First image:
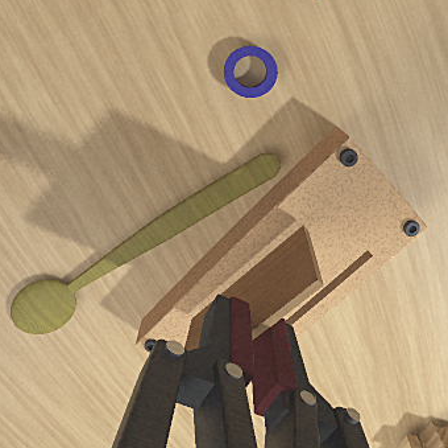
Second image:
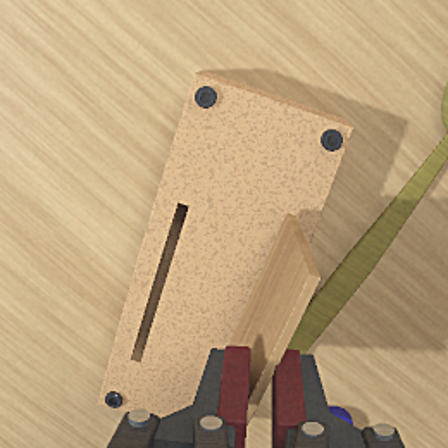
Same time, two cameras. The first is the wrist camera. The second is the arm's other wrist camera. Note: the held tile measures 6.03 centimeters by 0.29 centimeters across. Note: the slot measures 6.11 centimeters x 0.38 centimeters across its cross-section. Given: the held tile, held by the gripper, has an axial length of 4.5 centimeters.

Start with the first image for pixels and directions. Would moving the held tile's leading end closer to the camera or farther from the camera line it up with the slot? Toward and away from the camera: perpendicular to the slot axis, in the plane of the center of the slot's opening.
farther

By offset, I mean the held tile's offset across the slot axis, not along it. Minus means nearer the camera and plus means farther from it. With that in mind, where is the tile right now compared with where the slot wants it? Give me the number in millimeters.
-20.0 mm

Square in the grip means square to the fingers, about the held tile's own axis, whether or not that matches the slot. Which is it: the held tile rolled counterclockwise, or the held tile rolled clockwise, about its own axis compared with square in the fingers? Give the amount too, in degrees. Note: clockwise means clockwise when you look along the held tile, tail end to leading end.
clockwise, 18 deg

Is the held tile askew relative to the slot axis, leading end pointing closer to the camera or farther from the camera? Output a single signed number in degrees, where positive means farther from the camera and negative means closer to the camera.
+4

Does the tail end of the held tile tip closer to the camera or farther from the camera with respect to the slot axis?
closer

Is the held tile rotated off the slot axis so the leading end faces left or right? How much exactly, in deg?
right, 3 deg

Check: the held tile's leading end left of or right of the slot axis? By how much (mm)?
left, 25.2 mm

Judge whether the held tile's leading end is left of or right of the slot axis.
left

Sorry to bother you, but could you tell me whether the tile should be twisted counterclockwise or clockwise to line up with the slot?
Counterclockwise

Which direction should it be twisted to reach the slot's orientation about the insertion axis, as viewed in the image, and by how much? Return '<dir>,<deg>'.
counterclockwise,3

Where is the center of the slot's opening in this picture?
(315, 300)

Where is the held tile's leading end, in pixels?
(247, 276)

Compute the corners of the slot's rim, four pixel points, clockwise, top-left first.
(261, 341), (367, 250), (373, 255), (266, 345)

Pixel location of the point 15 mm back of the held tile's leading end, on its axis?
(245, 294)

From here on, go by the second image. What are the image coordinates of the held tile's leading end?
(254, 296)

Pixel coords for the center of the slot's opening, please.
(157, 288)

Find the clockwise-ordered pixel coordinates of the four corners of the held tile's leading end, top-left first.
(287, 212), (295, 215), (225, 371), (217, 368)

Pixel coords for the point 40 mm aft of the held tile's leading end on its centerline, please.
(264, 366)

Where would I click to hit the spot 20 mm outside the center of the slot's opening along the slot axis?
(145, 315)

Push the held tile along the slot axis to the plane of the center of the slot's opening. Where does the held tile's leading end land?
(254, 292)

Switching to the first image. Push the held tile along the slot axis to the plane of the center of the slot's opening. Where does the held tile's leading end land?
(246, 271)

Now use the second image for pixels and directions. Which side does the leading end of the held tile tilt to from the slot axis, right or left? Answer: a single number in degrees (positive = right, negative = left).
-5
